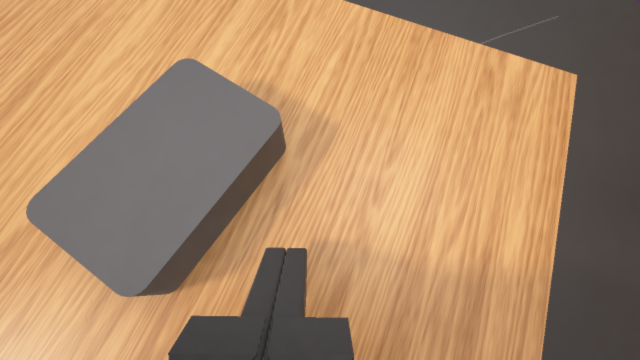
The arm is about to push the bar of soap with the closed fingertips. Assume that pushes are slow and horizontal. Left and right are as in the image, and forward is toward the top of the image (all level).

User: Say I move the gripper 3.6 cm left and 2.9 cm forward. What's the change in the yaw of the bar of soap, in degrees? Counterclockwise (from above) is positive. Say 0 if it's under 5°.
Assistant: 0
